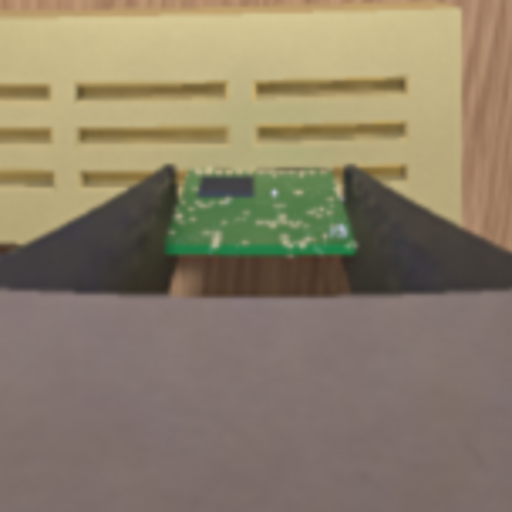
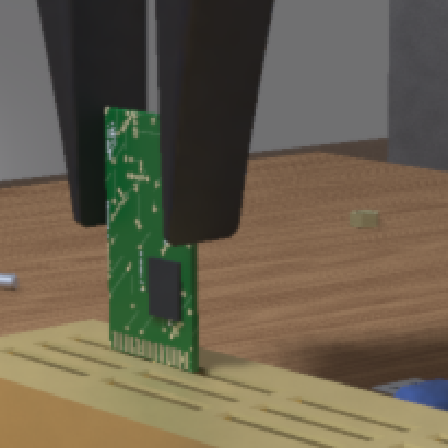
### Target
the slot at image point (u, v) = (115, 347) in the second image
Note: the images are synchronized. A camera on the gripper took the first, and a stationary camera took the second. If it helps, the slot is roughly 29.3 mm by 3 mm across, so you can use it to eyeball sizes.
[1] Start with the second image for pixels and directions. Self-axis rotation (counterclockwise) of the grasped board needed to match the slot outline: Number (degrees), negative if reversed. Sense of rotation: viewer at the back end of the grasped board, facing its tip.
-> 1
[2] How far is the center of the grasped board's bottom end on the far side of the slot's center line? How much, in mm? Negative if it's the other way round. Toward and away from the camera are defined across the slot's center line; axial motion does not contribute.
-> -11.9
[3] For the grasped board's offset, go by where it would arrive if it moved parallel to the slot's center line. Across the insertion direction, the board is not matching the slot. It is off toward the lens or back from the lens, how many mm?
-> Toward the lens, 11.9 mm.
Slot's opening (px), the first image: (332, 177)
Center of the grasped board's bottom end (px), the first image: (260, 173)
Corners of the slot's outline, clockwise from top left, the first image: (258, 171), (406, 166), (406, 181), (258, 186)
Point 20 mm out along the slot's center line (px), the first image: (340, 202)
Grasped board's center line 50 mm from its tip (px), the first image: (260, 249)
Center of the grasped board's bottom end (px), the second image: (153, 359)
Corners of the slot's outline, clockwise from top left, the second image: (68, 337), (79, 335), (164, 358), (153, 361)
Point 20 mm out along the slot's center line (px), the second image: (113, 255)
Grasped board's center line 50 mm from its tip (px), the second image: (149, 116)
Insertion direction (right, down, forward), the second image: [0.04, 0.97, 0.24]
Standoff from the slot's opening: 0.2 mm
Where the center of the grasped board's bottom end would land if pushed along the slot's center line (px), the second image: (153, 360)
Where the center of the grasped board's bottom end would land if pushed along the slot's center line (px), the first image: (260, 173)
